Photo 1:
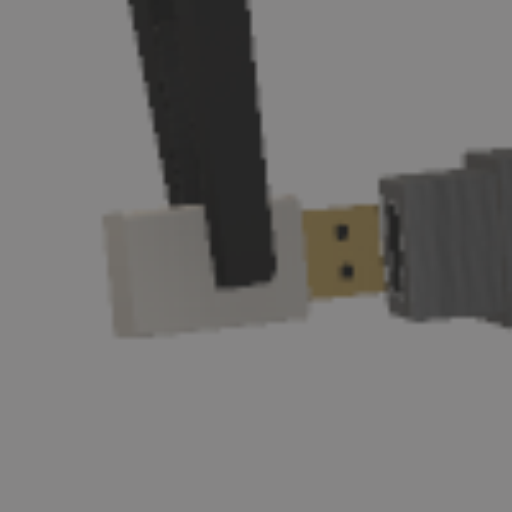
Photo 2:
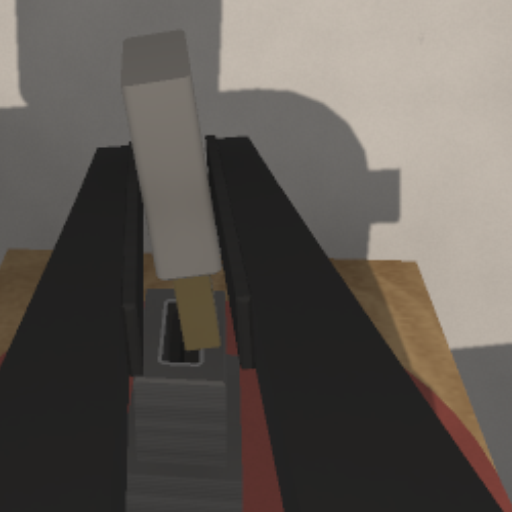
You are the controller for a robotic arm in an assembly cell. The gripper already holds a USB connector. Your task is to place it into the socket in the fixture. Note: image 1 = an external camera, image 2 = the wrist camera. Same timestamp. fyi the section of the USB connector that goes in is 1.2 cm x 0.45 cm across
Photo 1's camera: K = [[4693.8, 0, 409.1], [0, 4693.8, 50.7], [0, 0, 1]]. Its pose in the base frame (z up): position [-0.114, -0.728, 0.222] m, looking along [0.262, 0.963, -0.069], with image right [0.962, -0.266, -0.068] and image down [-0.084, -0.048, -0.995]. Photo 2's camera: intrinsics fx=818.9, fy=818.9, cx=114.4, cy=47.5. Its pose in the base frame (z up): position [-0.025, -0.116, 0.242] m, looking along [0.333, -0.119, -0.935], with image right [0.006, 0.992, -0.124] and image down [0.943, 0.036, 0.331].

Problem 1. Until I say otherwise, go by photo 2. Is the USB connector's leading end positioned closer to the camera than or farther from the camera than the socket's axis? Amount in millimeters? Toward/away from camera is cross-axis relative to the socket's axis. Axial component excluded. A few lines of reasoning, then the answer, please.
Photo 2: tip at (200, 319), socket at (182, 330)
Photo 1: tip at (375, 248), socket at (395, 249)
Let g be the gap along the axis, d the offset away from photo 2's camera, and s the offset to the right in photo 2
s ≈ 2.3 mm
In photo 2 it looks 1.4 mm out along the axis: 0.78 g + 0.62 d - 0.01 s = 1.4
In photo 1 it looks -0.4 mm across the axis (down is positive): 1.0 d - 0.07 s = -0.4
Solving: g = 2.0 mm, d = -0.2 mm
Answer: closer, 0.2 mm

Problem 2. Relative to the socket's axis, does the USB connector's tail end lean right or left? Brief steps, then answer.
Tip at (200, 319)
30 mm back along its center line: (164, 112)
If it were straight, that would be at (197, 110)
The difference has a component of 32.5 px left
At about 8.37 px/mm, that's 32.5 / 8.37 = 3.9 mm
Its tail end leans asin(3.9 / 30) = 7° that way, so its tip points right
Answer: left

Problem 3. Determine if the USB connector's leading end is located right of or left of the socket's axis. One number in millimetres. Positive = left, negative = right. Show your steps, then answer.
Tip at (200, 319), socket at (182, 330)
Gap along the axis ≈ 2.1 mm
Pushed straight in, it lands at (200, 332)
Its miss has a component of 17.5 px right
Scale that way ≈ 7.57 px/mm
Offset = 17.5 / 7.57 = 2.3 mm
Answer: -2.3

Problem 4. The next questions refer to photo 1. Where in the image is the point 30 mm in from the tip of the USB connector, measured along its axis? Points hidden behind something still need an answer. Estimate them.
(170, 270)

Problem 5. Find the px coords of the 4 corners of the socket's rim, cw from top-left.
(387, 202), (397, 205), (404, 296), (393, 292)

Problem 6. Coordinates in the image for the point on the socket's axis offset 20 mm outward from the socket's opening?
(253, 264)

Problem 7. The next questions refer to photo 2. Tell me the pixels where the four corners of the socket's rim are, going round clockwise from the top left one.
(167, 301), (202, 302), (199, 363), (161, 361)

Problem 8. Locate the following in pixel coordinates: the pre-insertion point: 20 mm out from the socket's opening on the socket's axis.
(179, 198)

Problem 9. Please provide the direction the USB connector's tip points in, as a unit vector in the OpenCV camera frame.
[0.18, 0.93, 0.32]

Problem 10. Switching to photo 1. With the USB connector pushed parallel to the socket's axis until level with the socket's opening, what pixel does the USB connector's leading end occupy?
(390, 246)
